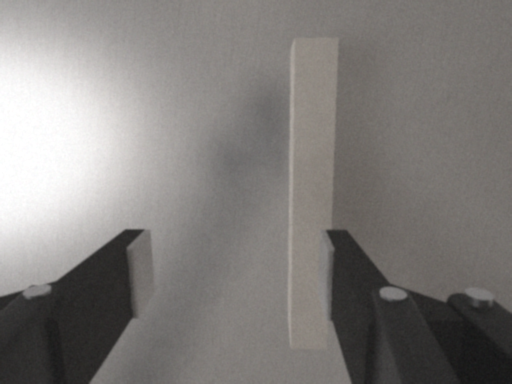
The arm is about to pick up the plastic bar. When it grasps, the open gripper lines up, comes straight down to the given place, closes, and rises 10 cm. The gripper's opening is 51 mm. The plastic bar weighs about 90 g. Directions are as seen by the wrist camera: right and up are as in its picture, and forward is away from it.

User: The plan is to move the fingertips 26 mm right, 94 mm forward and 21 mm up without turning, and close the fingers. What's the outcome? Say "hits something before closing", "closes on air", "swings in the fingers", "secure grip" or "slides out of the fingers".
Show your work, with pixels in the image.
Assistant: Open fingertips: (245, 193) and (336, 193)
Their height above the table: 10 mm
Way in: clear.
The fingers overlap it by 22 mm from their tips.
Width at the pads: 19 mm
Once gripped, the pads press on it head-on.
Weight: about 90 g
Center of mass: (308, 200), 3 mm horizontally from the middle of where it's gripped
The pads can hold that.
Answer: secure grip
